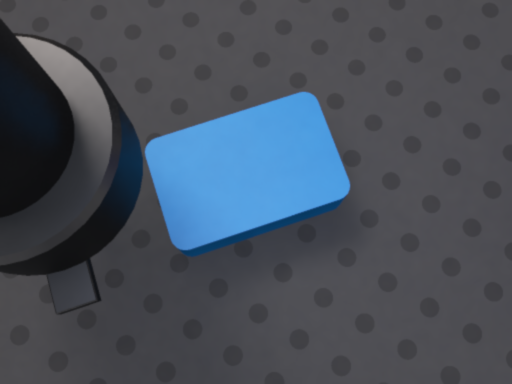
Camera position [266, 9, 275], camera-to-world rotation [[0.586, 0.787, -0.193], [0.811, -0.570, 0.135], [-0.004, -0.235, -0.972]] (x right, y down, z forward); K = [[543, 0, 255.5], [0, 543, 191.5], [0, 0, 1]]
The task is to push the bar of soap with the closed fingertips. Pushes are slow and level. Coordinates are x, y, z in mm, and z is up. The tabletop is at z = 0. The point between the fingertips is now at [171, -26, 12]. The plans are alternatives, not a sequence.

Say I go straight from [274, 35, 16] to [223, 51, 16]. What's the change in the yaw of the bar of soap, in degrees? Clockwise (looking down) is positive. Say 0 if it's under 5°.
-7

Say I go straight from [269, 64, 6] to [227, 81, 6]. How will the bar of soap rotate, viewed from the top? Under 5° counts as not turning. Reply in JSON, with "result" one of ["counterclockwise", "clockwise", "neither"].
{"result": "counterclockwise"}

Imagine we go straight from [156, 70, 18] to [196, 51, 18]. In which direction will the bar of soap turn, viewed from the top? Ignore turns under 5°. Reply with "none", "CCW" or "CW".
none

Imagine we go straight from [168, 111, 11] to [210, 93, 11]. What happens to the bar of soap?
It slides, and turns clockwise by about 30° (seen from above).
